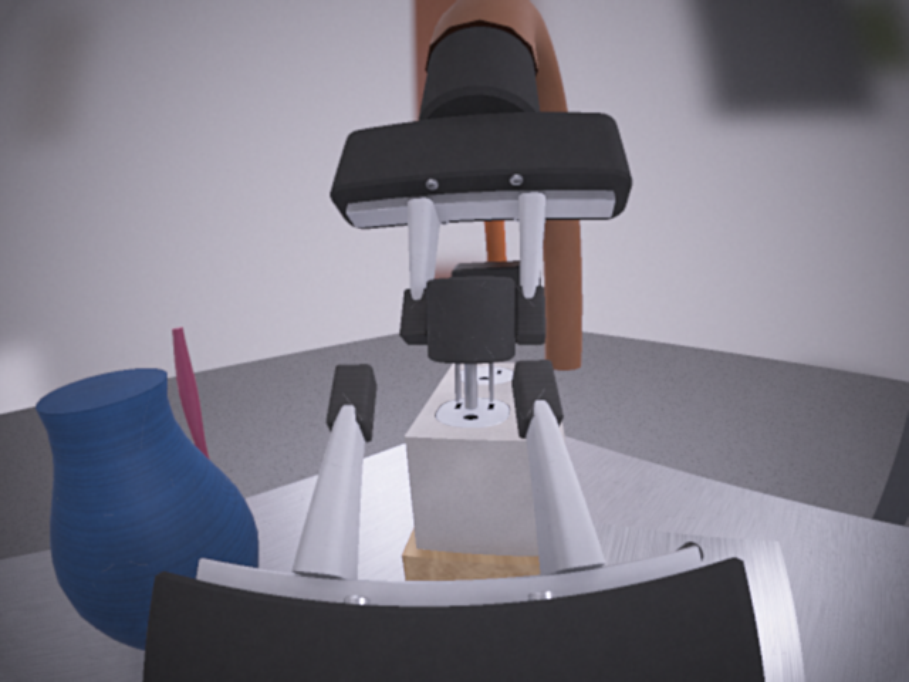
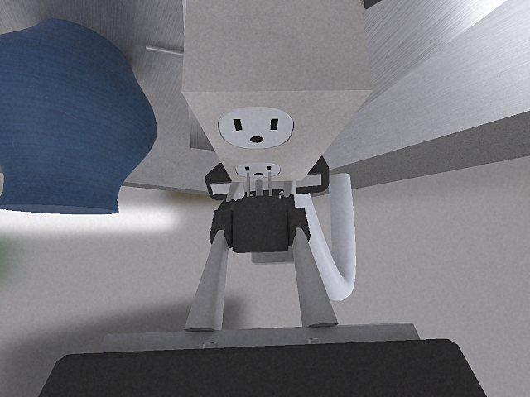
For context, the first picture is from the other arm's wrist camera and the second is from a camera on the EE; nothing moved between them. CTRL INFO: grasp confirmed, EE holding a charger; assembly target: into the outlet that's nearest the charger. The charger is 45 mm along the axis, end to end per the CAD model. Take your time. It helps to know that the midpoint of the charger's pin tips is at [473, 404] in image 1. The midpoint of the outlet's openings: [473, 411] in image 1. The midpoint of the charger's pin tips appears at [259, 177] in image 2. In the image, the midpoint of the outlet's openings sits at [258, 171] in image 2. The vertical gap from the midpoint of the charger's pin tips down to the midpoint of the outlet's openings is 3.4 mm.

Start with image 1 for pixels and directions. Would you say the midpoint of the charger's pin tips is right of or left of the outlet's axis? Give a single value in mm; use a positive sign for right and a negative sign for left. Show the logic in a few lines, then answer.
Tip at [473, 404], outlet at [473, 411]
Gap along the axis ≈ 3.4 mm
Pushed straight in, it lands at [473, 412]
Its miss has a component of 0.4 px right
Scale that way ≈ 2.7 px/mm
Offset = 0.4 / 2.7 = 0.1 mm
Answer: +0.1
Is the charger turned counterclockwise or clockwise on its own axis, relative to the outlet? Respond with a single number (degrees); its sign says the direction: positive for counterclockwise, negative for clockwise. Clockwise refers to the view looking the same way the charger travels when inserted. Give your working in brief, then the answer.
Across its tip, its midline runs from [454, 403] to [492, 404]
Matched to the outlet, that would run from [454, 403] to [492, 404]
So it's rolled about 0°
Answer: 0
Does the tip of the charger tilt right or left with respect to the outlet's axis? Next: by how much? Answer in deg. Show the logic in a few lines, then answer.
Tip at [473, 404]
30 mm back along its center line: [472, 322]
If it were straight, that would be at [470, 323]
The difference has a component of 1.4 px right
At about 2.84 px/mm, that's 1.4 / 2.84 = 0.5 mm
Its tail end leans asin(0.5 / 30) = 1° that way, so its tip points left
Answer: 1 degree left
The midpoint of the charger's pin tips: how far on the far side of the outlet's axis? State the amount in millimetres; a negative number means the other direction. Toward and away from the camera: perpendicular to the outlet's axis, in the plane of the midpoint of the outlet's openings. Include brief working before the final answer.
Image 1: tip at [473, 404], outlet at [473, 411]
Image 2: tip at [259, 177], outlet at [258, 171]
Let g be the gap along the axis, d the offset away from image 1's camera, and s the offset to the right in image 1
s ≈ 0.1 mm
In image 1 it looks 2.5 mm out along the axis: 0.93 g + 0.37 d = 2.5
In image 2 it looks 3.8 mm out along the axis: 0.95 g - 0.31 d - 0.05 s = 3.8
Solving: g = 3.4 mm, d = -1.8 mm
Answer: -1.8
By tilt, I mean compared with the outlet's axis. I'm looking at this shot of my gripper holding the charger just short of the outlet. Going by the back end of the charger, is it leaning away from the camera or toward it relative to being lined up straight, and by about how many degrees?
Away from the camera, 7°
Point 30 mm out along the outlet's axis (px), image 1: [470, 331]
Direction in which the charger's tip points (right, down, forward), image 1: [0.02, 1.00, 0.09]
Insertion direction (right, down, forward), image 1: [0.04, 0.98, 0.20]
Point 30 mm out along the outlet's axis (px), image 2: [259, 219]
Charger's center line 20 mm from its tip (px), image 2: [259, 208]
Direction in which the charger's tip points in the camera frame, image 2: [-0.03, -0.96, 0.29]
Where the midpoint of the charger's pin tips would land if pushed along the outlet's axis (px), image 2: [258, 172]
